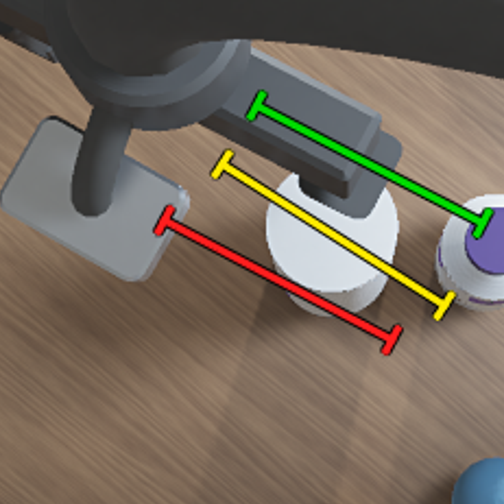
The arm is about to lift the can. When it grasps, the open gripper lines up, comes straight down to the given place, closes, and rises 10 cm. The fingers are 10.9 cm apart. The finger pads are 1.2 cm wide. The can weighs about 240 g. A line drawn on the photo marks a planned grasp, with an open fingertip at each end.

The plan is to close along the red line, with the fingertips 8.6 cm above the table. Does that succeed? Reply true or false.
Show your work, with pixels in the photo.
Open fingertips: (164, 220) and (391, 339)
Way in: clear.
The fingers overlap it by 4.8 cm from their tips.
They only catch its edge, so the first finger pushes it aside.
Answer: false
